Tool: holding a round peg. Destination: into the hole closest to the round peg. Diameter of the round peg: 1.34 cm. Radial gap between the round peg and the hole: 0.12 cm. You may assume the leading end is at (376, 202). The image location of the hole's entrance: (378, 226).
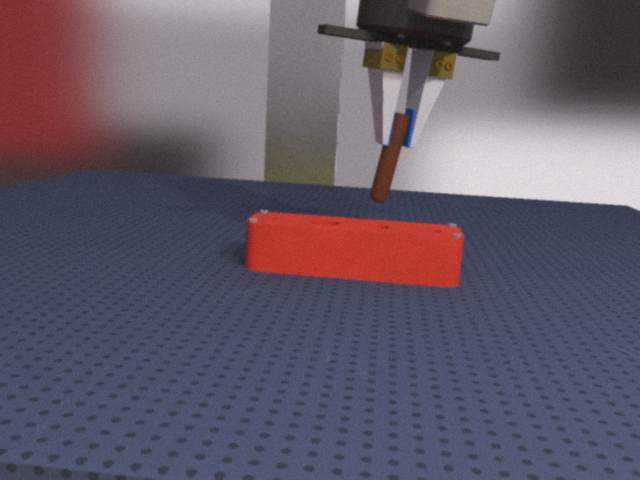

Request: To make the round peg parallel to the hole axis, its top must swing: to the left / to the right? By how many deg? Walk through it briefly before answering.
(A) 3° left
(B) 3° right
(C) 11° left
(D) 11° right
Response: Leading end at (376, 202)
50 mm back along its center line: (394, 136)
If it were straight, that would be at (381, 133)
The difference has a component of 13.0 px to the right
At about 1.4 px/mm, that's 13.0 / 1.4 = 9.3 mm
Its top leans asin(9.3 / 50) = 11° that way, so its leading end points to the left
So: C
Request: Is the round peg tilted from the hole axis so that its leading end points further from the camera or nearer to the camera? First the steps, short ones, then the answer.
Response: If it were straight, the round peg would be seen about 82° from end-on
It's seen about 75° from end-on
Its top leans 82 - 75 = 7° nearer to the camera, so its leading end points further from the camera
So: Further
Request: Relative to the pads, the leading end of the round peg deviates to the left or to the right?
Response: Left
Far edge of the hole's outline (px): (379, 224)
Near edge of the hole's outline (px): (378, 228)
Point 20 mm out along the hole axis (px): (380, 199)
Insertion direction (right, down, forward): [-0.05, 0.98, 0.21]
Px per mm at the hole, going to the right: 1.4
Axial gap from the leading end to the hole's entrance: 17.0 mm
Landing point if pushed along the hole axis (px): (375, 224)
